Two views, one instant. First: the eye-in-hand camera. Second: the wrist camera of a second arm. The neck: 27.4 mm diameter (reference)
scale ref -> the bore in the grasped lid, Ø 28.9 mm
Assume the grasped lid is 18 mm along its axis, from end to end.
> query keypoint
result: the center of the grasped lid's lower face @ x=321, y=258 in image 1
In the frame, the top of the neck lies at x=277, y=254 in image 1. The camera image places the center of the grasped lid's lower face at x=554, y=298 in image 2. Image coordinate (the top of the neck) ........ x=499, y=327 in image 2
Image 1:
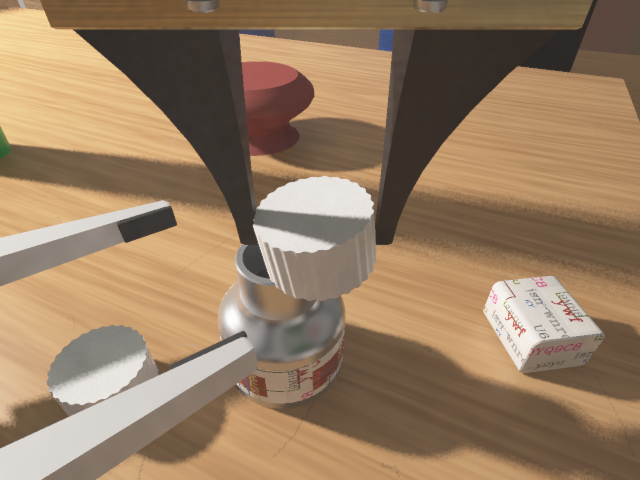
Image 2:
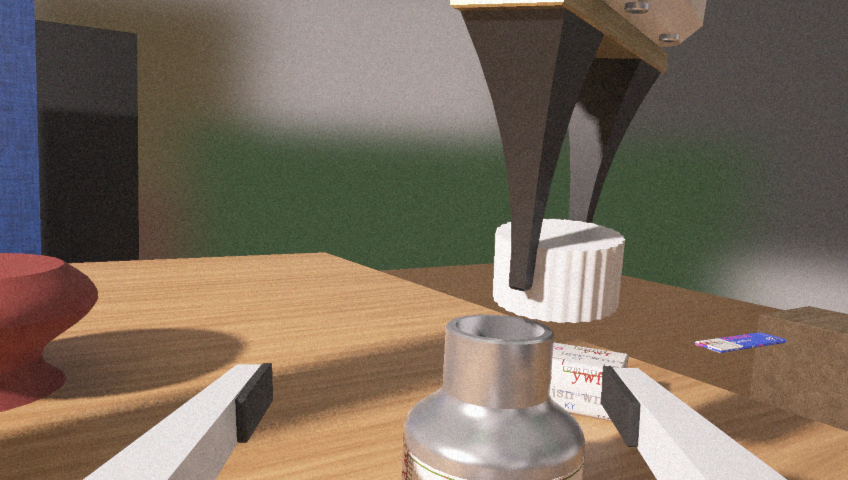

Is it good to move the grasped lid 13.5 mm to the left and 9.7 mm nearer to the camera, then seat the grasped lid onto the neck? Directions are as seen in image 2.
Not yet. Tilt the grasped lid's top 8.5° further from the camera, pivoting on its lower end. Then make that move, and slide it straight on.
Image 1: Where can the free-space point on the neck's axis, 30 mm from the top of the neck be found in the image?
x=270, y=172
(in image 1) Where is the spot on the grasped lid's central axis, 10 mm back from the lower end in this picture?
x=316, y=232
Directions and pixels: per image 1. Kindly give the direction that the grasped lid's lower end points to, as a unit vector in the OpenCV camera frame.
[0.14, 0.73, 0.67]
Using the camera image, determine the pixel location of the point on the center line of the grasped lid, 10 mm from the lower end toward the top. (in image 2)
x=557, y=262
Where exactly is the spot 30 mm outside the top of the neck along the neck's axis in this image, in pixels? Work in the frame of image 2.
x=506, y=209
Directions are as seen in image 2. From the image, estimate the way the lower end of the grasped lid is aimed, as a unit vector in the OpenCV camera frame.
[-0.01, 0.96, 0.26]
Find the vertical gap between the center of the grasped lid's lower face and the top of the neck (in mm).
6.4
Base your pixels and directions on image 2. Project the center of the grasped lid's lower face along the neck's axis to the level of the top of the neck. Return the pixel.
x=552, y=322
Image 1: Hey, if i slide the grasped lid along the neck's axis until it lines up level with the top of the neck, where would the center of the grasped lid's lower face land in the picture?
x=321, y=273
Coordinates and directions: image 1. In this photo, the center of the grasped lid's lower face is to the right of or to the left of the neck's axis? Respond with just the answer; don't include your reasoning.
Right
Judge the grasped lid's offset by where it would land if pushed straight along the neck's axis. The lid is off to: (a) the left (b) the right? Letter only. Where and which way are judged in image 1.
b
